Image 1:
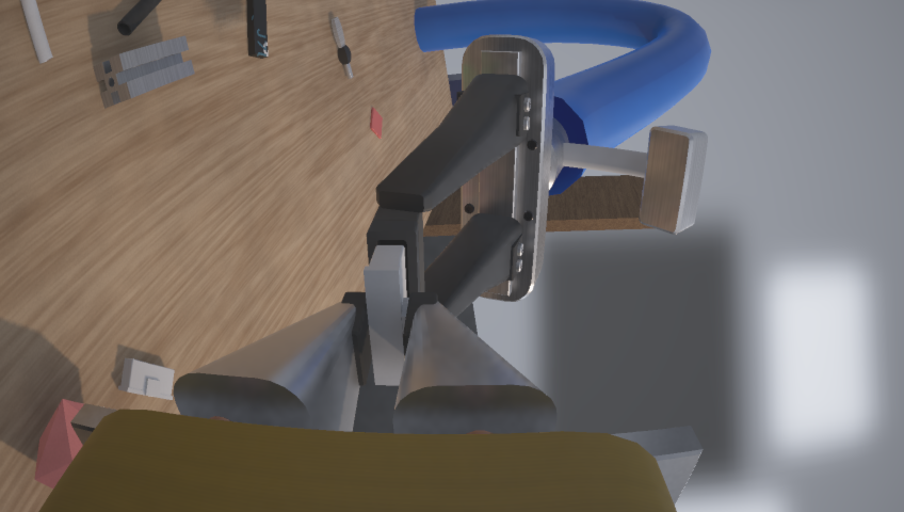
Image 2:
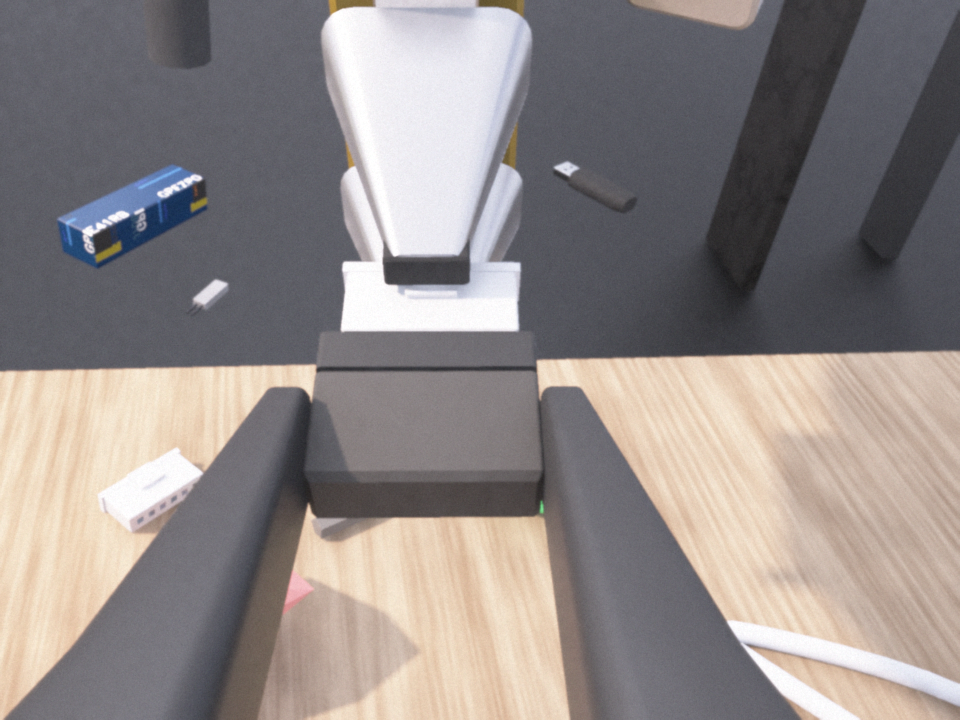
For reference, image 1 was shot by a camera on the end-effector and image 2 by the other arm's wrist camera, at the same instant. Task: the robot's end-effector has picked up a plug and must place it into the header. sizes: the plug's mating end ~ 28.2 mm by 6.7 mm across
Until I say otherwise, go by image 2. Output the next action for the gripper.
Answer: It's lined up and straight, so push it straight in.
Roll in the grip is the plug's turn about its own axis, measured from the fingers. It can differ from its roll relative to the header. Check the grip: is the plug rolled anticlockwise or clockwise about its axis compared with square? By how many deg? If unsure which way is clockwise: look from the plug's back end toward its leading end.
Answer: 0 deg
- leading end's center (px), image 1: (393, 298)
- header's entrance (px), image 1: (394, 293)
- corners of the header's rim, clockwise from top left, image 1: (376, 240), (406, 240), (411, 341), (384, 341)
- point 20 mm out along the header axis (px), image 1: (384, 339)
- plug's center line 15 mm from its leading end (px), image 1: (385, 332)
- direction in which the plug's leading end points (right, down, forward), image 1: [0.00, -0.41, 0.91]
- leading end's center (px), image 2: (430, 343)
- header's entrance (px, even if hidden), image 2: (428, 356)
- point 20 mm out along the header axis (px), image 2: (431, 268)
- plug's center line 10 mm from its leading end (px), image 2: (431, 298)
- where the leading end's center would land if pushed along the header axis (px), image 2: (430, 356)
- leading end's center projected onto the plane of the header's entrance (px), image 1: (394, 293)
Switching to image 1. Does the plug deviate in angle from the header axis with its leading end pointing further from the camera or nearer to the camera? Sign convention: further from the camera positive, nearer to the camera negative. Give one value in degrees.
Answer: 0
